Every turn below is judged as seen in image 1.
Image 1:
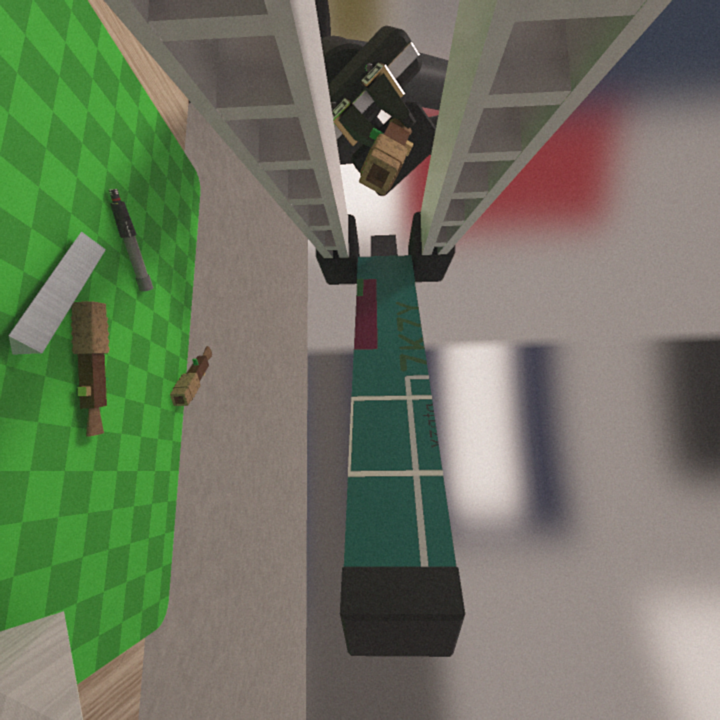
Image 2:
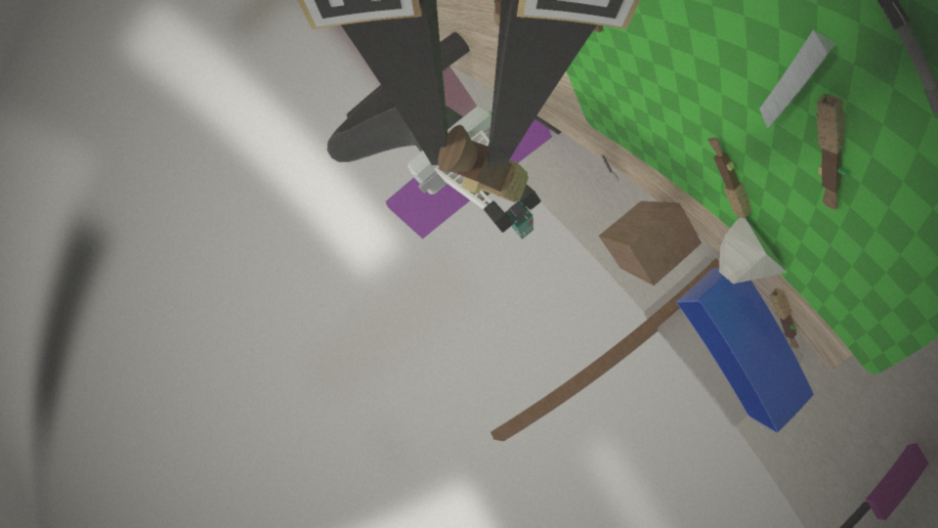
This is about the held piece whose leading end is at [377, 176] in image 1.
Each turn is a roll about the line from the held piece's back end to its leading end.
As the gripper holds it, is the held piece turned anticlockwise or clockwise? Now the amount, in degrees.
Anticlockwise, 22.6 deg
